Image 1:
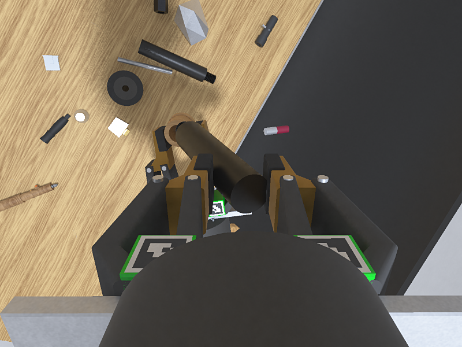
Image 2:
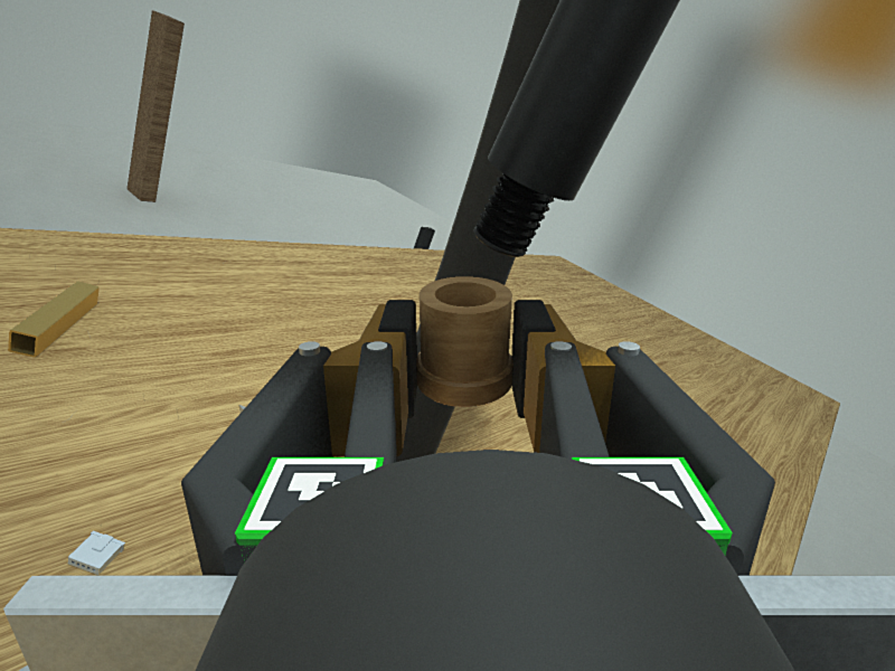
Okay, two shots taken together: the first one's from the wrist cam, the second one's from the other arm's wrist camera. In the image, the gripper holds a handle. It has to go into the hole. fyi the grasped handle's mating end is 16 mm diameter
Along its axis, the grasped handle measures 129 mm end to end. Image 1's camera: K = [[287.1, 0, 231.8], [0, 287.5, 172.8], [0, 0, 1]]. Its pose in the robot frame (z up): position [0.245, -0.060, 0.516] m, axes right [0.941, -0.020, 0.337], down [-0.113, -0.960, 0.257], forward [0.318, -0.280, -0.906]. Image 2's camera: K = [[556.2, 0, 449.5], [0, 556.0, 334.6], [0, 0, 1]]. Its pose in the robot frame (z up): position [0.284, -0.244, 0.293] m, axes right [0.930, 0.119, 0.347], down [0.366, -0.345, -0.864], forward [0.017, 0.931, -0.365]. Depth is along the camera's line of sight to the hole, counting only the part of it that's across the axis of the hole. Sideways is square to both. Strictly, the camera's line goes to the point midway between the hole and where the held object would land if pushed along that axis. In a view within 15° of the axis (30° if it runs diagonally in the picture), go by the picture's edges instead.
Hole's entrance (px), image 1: [177, 133]
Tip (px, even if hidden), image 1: [184, 130]
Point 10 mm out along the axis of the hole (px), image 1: [175, 136]
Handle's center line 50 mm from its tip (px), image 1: [201, 147]
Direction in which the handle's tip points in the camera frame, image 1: [-0.40, -0.37, 0.84]
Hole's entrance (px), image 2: [465, 293]
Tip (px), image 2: [498, 242]
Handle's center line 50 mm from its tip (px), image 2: [593, 52]
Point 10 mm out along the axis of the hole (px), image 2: [466, 259]
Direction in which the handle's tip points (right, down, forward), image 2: [-0.39, 0.79, 0.48]
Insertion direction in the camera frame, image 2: [0.00, 0.89, 0.46]
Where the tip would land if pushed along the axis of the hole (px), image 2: [497, 285]
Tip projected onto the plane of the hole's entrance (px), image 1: [186, 126]
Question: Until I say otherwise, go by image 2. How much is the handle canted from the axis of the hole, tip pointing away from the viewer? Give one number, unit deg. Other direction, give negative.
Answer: 3
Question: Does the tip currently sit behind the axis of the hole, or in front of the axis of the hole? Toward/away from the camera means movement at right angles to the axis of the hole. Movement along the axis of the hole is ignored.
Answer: Behind
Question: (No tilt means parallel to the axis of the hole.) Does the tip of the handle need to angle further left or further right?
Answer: Further right
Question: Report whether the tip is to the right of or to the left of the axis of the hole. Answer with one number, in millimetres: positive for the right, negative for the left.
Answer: 8.6
